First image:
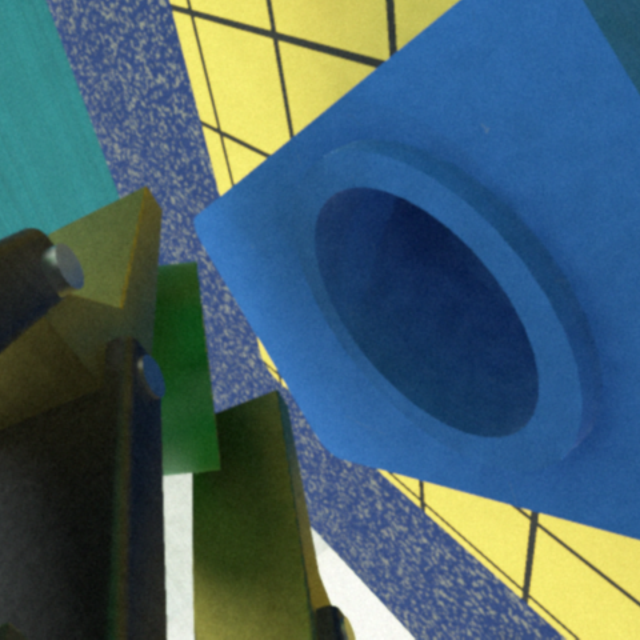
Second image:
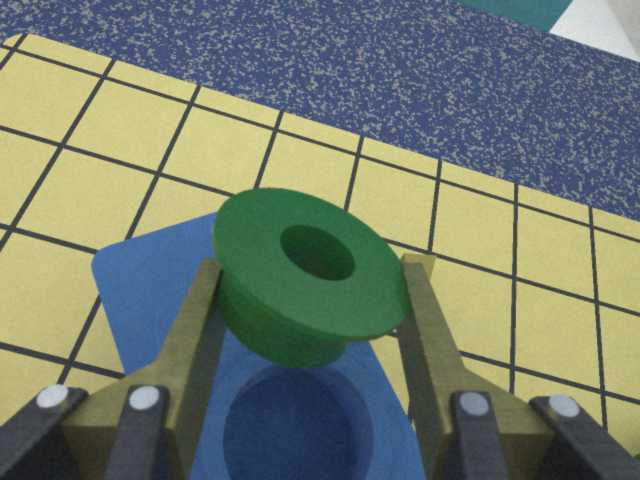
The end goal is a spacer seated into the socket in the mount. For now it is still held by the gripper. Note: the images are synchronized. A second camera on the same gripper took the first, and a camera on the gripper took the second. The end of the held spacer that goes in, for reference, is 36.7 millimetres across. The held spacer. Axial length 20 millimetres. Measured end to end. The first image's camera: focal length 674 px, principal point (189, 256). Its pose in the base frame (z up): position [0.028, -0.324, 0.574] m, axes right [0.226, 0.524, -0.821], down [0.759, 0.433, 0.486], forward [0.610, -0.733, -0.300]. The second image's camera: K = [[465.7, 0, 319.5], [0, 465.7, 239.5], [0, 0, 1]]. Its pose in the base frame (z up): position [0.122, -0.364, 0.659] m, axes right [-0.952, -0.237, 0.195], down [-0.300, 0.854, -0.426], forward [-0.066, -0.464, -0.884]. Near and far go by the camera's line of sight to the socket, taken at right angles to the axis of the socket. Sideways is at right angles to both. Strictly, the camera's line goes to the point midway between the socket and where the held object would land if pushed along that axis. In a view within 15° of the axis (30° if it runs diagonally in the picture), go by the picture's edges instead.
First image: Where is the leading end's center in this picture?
(208, 362)
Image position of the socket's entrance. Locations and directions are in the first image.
(409, 314)
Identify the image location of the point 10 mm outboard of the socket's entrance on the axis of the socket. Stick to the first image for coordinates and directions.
(359, 350)
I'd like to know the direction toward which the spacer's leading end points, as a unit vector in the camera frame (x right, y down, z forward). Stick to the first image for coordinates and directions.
[0.99, -0.12, -0.02]
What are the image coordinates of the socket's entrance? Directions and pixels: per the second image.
(300, 435)
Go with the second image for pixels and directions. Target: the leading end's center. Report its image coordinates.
(287, 308)
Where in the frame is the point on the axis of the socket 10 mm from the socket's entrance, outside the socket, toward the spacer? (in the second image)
(306, 433)
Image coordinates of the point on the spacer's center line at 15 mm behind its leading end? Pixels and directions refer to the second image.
(310, 266)
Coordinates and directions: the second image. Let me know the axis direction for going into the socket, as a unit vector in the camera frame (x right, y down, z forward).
[-0.20, 0.43, 0.88]
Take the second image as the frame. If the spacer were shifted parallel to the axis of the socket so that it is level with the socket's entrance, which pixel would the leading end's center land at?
(277, 330)
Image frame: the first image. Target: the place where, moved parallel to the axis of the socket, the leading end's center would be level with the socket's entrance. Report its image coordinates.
(305, 299)
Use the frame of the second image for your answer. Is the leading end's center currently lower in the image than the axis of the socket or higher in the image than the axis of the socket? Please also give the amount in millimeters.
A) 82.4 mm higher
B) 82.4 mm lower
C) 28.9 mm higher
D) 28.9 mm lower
C
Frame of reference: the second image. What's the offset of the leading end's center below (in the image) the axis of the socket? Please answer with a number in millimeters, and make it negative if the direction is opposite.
-28.9
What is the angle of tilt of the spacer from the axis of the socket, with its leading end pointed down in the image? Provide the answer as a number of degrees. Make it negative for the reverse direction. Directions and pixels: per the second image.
26.0
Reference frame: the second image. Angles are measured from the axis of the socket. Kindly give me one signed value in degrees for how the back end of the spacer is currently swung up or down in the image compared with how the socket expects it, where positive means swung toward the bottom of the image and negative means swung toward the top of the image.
-26.0°
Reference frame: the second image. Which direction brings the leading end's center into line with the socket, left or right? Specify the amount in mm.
right, 7.6 mm
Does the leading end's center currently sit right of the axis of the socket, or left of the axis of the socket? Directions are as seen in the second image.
left
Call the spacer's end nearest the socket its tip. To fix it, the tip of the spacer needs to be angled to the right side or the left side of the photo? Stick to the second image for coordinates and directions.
It needs to be angled to the right side.
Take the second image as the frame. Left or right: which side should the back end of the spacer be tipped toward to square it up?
Left
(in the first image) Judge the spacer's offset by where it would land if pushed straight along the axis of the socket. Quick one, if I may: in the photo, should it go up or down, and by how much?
Down, 11.5 mm
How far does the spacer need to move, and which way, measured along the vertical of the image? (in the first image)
11.5 mm toward the bottom
